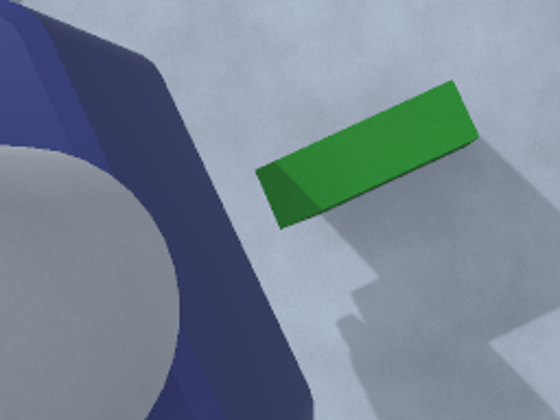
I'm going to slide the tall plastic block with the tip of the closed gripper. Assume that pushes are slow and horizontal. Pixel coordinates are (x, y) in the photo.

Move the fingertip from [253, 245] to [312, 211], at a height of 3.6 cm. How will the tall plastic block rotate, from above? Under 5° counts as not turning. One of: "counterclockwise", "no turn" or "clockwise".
no turn
